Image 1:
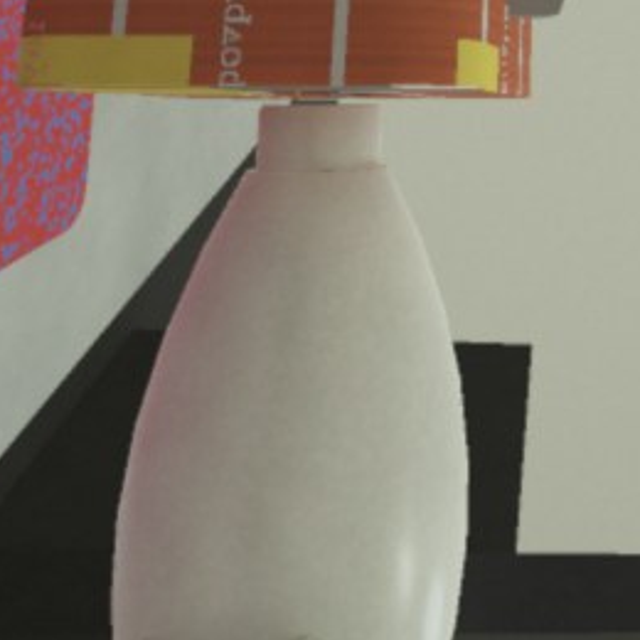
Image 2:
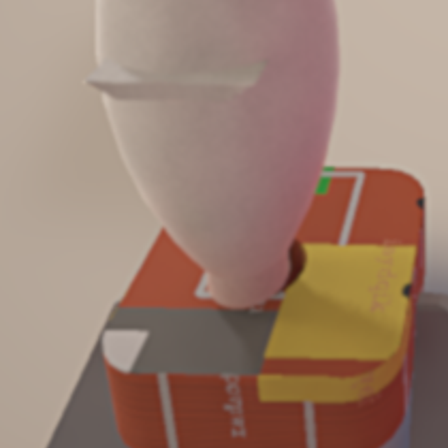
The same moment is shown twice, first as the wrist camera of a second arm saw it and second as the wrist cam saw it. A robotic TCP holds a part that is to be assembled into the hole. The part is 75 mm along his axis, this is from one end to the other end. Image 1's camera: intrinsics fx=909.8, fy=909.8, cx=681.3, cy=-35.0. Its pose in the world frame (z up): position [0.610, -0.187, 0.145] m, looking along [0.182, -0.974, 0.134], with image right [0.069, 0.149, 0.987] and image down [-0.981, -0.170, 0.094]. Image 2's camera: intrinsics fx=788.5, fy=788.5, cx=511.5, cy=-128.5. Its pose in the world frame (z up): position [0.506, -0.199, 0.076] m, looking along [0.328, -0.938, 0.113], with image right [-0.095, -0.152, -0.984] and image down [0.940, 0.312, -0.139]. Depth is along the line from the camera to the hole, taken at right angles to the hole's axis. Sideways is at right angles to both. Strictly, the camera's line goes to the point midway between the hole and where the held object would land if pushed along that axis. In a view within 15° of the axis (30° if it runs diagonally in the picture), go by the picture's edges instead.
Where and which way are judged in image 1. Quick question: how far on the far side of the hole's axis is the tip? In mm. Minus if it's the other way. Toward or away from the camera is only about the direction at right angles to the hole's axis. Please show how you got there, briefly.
Image 1: tip at (322, 104), hole at (327, 93)
Image 2: tip at (249, 278), hole at (263, 265)
Let g be the gap along the axis, d the offset away from image 1's camera, and s the offset to the right in image 1
s ≈ -0.5 mm
In image 1 it looks 1.1 mm out along the axis: 1.0 g + 0.03 d = 1.1
In image 2 it looks -2.3 mm across the axis (right is positive): 0.67 d - 0.75 s = -2.3
Solving: g = 1.2 mm, d = -4.0 mm
So: -4.0
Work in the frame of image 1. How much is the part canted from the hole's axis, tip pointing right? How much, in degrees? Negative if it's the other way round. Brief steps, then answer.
Tip at (322, 104)
30 mm back along its center line: (307, 404)
If it were straight, that would be at (301, 406)
The difference has a component of 6.1 px right
At about 10.78 px/mm, that's 6.1 / 10.78 = 0.6 mm
Its back end leans asin(0.6 / 30) = 1° that way, so its tip points left
So: -1
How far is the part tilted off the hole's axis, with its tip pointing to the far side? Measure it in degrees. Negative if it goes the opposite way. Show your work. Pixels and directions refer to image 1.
If it were straight, the part would be seen about 89° from end-on
It's seen about 90° from end-on
Its back end leans 90 - 89 = 1° to the far side, so its tip points to the near side
So: -1
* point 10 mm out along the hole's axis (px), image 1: (321, 186)
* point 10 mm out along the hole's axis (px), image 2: (259, 215)
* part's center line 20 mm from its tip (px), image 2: (238, 171)
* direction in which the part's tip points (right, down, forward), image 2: [-0.01, 0.95, 0.30]
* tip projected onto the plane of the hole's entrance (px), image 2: (249, 284)
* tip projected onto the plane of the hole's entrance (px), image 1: (322, 92)
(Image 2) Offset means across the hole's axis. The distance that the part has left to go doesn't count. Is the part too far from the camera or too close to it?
Too close to the camera, by 3.2 mm.
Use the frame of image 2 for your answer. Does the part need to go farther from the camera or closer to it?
Farther from the camera, by 3.2 mm.
